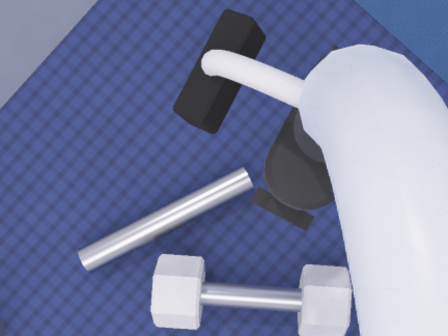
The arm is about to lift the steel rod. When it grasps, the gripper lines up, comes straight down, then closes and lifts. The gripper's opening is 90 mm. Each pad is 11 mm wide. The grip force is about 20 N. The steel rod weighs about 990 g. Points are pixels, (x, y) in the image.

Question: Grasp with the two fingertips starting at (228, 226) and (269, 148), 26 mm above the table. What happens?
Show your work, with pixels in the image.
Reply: Way in: clear.
The fingers overlap it by 3 mm from their tips.
They meet a corner or a slope.
That's too steep for friction to hold.
Answer: It slips out of the fingers as they lift.
